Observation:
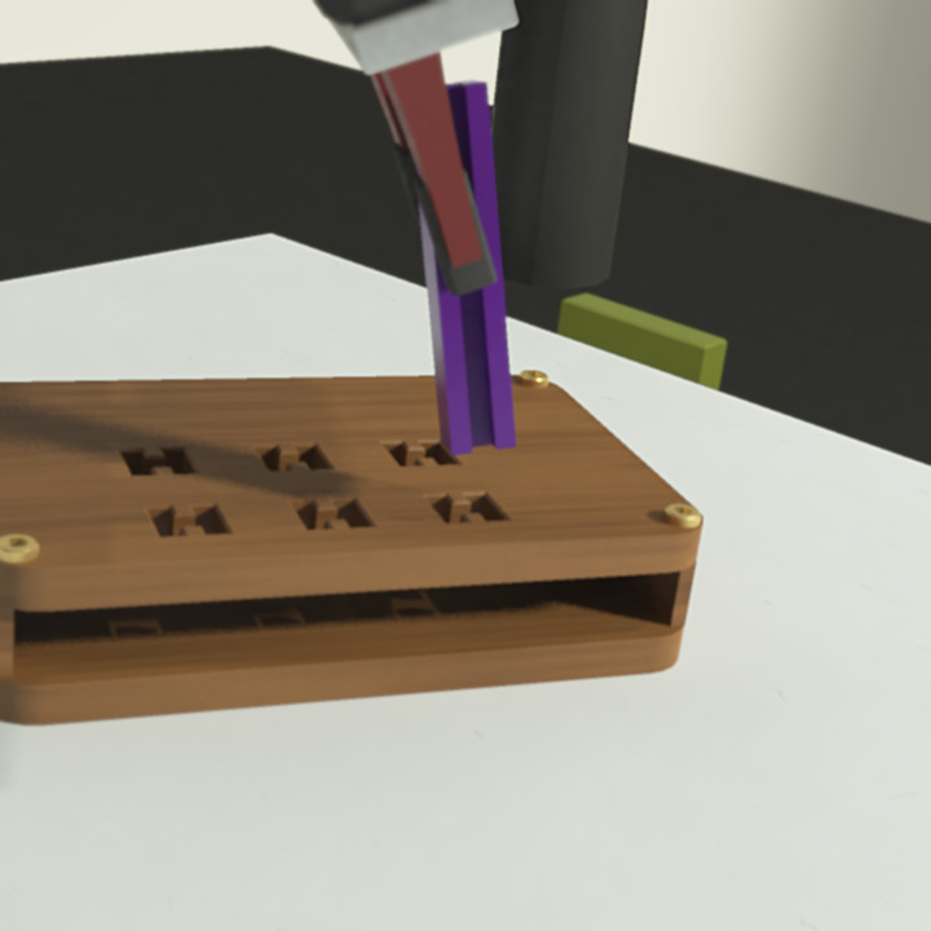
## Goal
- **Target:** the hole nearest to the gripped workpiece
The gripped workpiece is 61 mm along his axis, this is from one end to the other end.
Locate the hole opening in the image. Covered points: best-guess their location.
(466, 507)
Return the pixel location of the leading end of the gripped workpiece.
(477, 443)
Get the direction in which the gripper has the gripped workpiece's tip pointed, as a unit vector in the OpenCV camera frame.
[0.08, 0.96, 0.26]
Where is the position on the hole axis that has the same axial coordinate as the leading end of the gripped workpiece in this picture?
(475, 436)
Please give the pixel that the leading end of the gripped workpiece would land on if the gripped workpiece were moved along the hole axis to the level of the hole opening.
(468, 514)
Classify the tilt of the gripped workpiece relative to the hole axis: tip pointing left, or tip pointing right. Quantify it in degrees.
11.7° right
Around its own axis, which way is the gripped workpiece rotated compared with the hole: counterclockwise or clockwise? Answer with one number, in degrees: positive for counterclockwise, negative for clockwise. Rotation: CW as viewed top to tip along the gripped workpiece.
-9.6
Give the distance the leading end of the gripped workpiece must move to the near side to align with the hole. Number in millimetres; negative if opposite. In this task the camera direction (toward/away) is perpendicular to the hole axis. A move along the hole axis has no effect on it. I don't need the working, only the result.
-3.2
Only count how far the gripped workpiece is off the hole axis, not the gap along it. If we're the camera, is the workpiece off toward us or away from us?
toward us
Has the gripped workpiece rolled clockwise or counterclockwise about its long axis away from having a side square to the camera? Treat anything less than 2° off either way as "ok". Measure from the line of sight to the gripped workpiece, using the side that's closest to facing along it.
counterclockwise
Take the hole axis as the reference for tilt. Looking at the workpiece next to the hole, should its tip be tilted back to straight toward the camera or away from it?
Its tip should be tilted back away from the camera.
